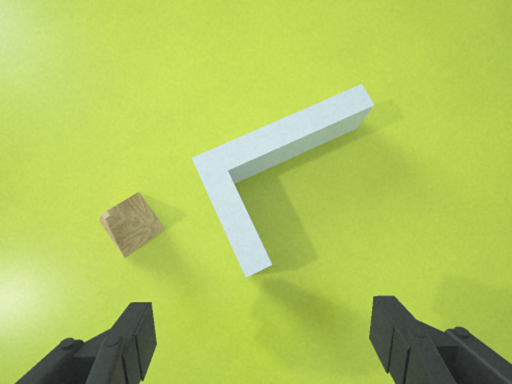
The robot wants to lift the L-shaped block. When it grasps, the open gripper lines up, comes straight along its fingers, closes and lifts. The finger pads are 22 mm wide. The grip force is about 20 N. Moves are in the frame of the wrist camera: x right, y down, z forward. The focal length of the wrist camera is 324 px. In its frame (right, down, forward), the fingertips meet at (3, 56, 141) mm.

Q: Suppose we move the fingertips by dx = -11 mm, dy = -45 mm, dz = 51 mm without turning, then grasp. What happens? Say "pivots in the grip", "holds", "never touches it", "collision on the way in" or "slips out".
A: holds

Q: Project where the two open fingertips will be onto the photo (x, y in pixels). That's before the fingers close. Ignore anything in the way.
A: (162, 212) and (321, 208)

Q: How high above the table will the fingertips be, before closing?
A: 20 mm

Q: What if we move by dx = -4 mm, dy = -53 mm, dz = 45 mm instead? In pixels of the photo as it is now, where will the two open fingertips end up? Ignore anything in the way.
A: (171, 199) and (335, 195)

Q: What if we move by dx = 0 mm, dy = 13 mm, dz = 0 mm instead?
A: (154, 354) and (370, 348)

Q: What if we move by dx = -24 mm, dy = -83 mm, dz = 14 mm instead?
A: (112, 137) and (310, 134)

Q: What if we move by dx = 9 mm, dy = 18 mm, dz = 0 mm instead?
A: (175, 365) and (391, 358)

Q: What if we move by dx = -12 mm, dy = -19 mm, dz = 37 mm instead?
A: (153, 261) and (324, 257)
